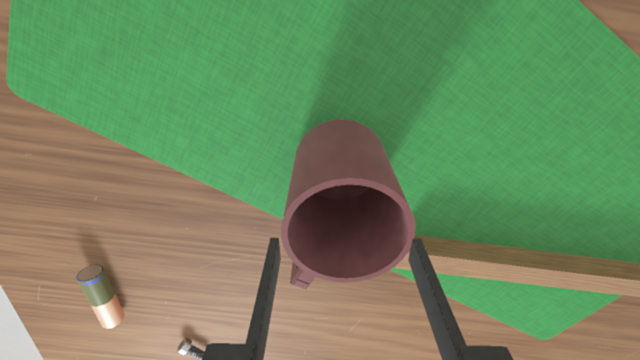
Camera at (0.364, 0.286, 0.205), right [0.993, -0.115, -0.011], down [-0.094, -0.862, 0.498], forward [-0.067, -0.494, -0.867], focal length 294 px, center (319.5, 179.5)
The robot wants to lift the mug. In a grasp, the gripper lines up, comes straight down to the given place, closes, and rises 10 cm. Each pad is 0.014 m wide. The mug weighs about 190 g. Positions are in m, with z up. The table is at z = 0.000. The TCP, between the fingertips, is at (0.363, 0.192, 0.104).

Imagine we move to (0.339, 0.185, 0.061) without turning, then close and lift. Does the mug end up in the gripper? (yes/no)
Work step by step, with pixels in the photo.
Open fingertips: (251, 210) and (350, 210)
Their height above the table: 0.061 m
Way in: clear.
The fingers overlap it by 0.024 m from their tips.
Width at the pads: 0.004 m
Once gripped, the pads press on it about 5° from head-on.
Weight: about 190 g
Center of mass: (337, 195), 0.030 m horizontally from the middle of where it's gripped
The pads can hold that.
Answer: yes

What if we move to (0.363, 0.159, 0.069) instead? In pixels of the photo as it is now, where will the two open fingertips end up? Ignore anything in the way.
(297, 247) and (393, 248)

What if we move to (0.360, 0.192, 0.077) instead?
(281, 212) and (391, 213)

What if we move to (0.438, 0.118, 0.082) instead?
(422, 302) and (516, 303)

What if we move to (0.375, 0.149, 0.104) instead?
(317, 307) and (429, 308)

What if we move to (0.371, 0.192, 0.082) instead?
(300, 216) and (414, 217)

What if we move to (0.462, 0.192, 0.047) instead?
(454, 168) and (552, 168)

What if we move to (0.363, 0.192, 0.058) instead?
(290, 193) and (389, 193)
